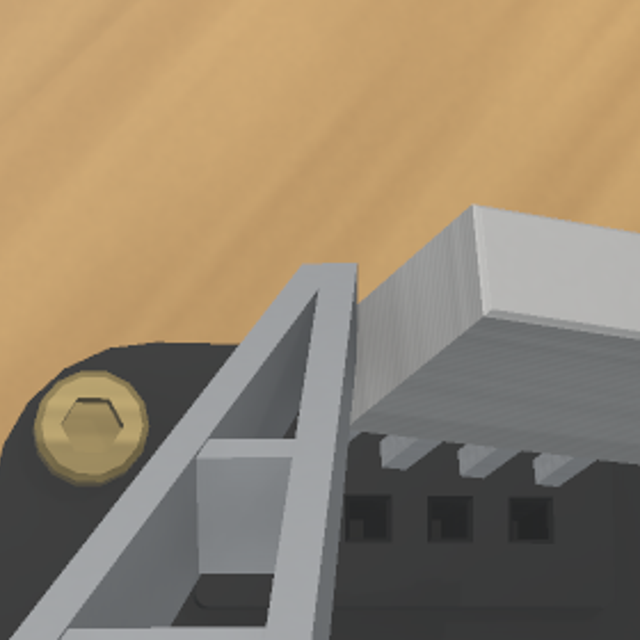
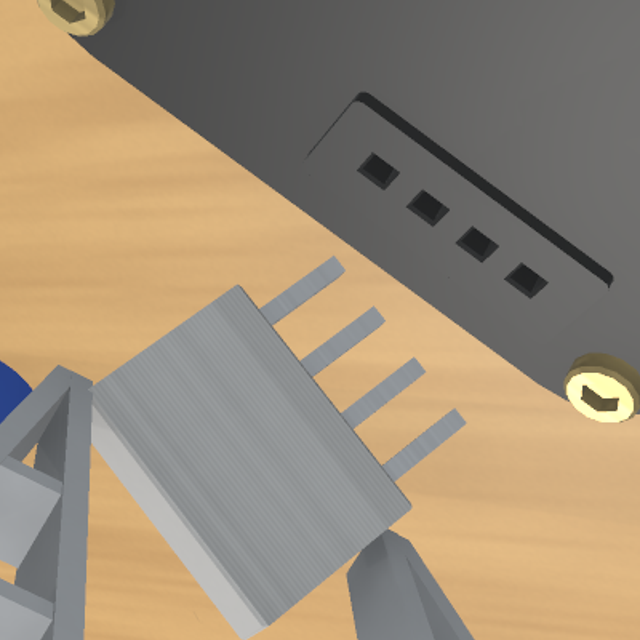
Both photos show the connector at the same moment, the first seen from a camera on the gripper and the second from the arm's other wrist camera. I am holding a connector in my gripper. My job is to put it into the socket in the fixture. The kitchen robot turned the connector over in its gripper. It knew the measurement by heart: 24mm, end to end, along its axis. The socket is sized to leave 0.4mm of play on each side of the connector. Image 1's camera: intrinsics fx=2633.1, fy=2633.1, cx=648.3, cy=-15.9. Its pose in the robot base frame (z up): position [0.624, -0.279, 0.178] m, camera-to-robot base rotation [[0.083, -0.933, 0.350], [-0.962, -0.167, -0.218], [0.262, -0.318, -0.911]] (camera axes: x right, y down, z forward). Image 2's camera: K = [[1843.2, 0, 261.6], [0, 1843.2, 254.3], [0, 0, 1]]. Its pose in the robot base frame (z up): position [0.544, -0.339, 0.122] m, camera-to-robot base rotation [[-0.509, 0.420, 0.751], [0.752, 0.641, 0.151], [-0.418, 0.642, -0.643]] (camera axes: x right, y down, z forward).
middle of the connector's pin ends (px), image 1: [432, 460]
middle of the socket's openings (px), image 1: [409, 519]
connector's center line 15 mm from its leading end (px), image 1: [568, 356]
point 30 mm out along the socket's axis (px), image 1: [515, 440]
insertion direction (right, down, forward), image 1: [-0.26, 0.32, 0.91]
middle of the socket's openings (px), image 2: [452, 226]
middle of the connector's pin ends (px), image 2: [396, 341]
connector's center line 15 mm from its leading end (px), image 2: [256, 448]
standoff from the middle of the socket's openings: 12.2 mm
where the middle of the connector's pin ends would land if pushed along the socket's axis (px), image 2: [451, 243]
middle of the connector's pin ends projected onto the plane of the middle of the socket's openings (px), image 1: [395, 490]
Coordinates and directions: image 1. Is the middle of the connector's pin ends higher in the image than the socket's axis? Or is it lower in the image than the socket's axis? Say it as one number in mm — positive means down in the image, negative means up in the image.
-1.7
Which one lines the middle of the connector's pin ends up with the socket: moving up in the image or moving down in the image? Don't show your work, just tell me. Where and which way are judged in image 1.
down
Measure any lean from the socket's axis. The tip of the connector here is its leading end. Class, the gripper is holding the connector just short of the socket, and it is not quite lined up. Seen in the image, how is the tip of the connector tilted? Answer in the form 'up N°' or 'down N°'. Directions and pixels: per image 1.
down 14°
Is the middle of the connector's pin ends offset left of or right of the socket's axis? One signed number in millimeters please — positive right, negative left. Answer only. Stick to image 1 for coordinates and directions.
-1.0
